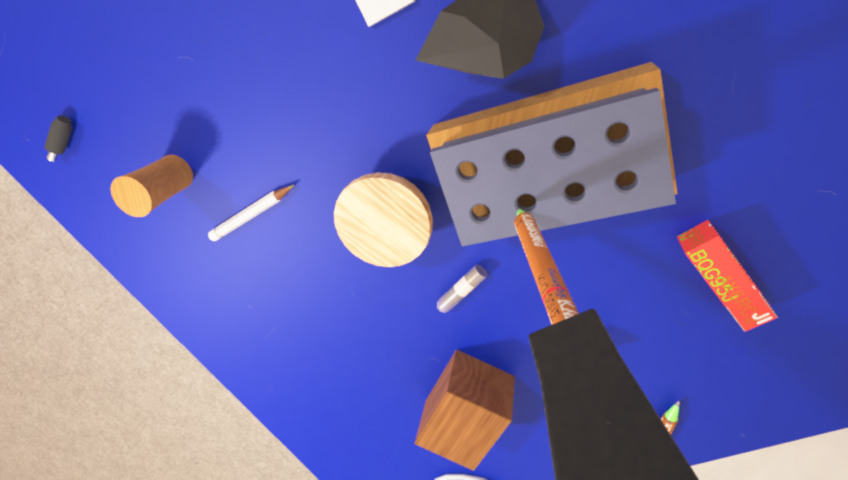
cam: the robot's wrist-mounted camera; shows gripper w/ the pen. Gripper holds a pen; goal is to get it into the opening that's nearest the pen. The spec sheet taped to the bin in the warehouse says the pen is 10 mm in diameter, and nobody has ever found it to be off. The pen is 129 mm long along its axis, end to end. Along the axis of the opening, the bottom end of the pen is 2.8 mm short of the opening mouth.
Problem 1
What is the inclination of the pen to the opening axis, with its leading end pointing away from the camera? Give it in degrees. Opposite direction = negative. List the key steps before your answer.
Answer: Leading end at (519, 209)
50 mm back along its center line: (537, 252)
If it were straight, that would be at (514, 256)
The difference has a component of 4.8 px towards the camera
At about 1.96 px/mm, that's 4.8 / 1.96 = 2.4 mm
Its back end leans asin(2.4 / 50) = 3° that way, so its leading end points away from the camera
Final answer: 3

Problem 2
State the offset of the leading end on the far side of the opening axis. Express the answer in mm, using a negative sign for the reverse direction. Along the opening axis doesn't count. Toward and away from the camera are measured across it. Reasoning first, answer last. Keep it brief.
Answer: Leading end at (519, 209), opening at (526, 203)
Gap along the axis ≈ 2.8 mm
Pushed straight in, it lands at (519, 207)
Its miss has a component of 3.7 px away from the camera
Scale that way ≈ 1.71 px/mm
Offset = 3.7 / 1.71 = 2.2 mm
Final answer: 2.2

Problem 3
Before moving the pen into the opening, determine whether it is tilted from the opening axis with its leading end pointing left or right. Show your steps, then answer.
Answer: Leading end at (519, 209)
50 mm back along its center line: (537, 252)
If it were straight, that would be at (514, 256)
The difference has a component of 22.1 px right
At about 2.31 px/mm, that's 22.1 / 2.31 = 9.6 mm
Its back end leans asin(9.6 / 50) = 11° that way, so its leading end points left
Final answer: Left
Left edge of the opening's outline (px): (516, 203)
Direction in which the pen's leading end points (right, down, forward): [0.01, -0.42, 0.91]
